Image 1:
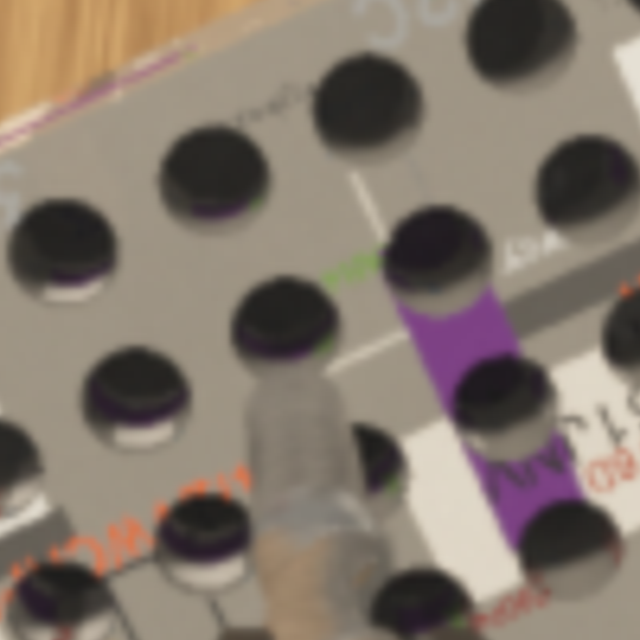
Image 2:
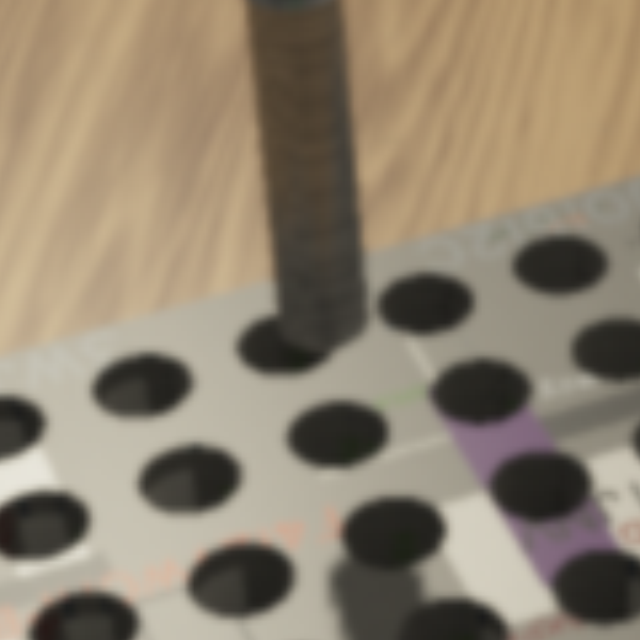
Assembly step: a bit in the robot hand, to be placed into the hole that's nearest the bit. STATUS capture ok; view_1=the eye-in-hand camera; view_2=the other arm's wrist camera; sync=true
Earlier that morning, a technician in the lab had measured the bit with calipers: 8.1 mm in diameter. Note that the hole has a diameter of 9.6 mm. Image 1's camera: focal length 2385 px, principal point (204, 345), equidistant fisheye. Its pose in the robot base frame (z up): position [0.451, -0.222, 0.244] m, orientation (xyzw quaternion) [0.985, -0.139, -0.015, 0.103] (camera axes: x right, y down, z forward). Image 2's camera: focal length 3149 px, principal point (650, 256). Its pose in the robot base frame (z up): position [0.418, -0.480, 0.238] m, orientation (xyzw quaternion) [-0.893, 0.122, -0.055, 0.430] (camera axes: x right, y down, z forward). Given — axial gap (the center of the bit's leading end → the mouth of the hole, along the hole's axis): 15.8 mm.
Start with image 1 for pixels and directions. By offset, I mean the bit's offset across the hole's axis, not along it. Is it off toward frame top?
No
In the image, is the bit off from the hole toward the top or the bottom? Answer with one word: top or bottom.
bottom
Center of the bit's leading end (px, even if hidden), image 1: (295, 413)
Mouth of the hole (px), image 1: (286, 331)
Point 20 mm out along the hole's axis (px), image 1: (295, 383)
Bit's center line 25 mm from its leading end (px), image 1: (308, 497)
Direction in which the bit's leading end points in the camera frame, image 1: [0.00, -0.21, 0.98]
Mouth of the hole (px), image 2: (338, 434)
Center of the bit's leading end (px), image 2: (324, 327)
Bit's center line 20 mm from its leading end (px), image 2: (307, 145)
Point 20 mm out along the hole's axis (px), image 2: (322, 265)
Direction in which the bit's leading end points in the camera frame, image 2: [0.01, 0.78, 0.62]
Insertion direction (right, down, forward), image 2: [0.01, 0.78, 0.62]
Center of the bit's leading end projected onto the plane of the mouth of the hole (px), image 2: (336, 459)
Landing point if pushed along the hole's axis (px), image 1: (288, 370)
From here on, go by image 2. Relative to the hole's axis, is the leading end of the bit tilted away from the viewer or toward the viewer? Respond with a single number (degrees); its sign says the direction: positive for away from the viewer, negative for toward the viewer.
0.0
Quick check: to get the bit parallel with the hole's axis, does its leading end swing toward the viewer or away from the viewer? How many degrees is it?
0.0°
